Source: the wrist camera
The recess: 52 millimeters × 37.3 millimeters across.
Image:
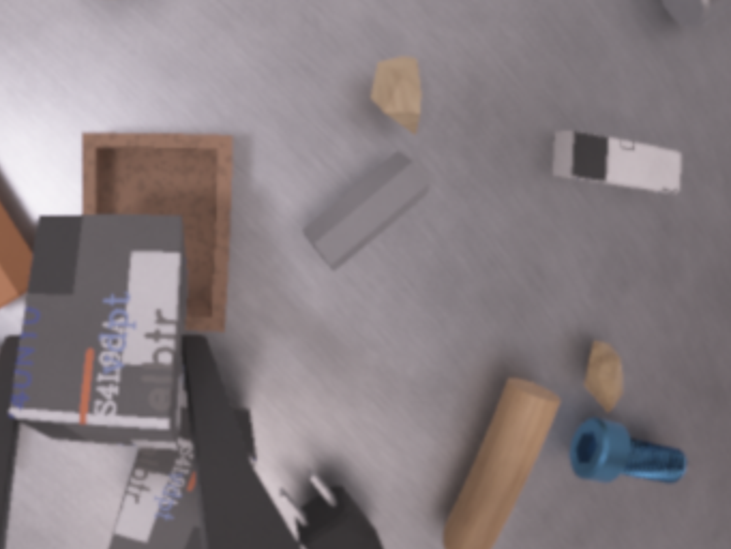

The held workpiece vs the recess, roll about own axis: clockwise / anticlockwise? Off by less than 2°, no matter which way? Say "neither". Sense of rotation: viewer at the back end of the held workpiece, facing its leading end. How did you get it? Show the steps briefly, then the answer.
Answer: Across its leading end, its midline runs from (64, 355) to (182, 361)
Matched to the recess, that would run from (64, 354) to (182, 361)
So it's rolled about 1° anticlockwise
Final answer: neither

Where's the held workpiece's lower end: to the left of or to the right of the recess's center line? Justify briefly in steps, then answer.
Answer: Leading end at (122, 358), recess at (154, 232)
Gap along the axis ≈ 23.0 mm
Pushed straight in, it lands at (132, 335)
Its miss has a component of 21.1 px to the left
Scale that way ≈ 3.19 px/mm
Offset = 21.1 / 3.19 = 6.6 mm
Final answer: Left

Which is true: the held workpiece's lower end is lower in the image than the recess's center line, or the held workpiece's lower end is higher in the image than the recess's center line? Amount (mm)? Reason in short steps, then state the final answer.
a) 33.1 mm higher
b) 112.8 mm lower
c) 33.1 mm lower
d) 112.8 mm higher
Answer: Leading end at (122, 358), recess at (154, 232)
Gap along the axis ≈ 23.0 mm
Pushed straight in, it lands at (132, 335)
Its miss has a component of 104.3 px toward the bottom of the picture
Scale that way ≈ 3.15 px/mm
Offset = 104.3 / 3.15 = 33.1 mm
Final answer: c

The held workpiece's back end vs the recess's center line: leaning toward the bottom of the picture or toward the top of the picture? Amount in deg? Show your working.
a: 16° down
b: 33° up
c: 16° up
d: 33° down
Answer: Leading end at (122, 358)
30 mm back along its center line: (105, 326)
If it were straight, that would be at (104, 397)
The difference has a component of 65.2 px toward the top of the picture
At about 4.01 px/mm, that's 65.2 / 4.01 = 16.3 mm
Its back end leans asin(16.3 / 30) = 33° that way, so its leading end points toward the bottom of the picture
Final answer: b
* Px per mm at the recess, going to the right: 3.2
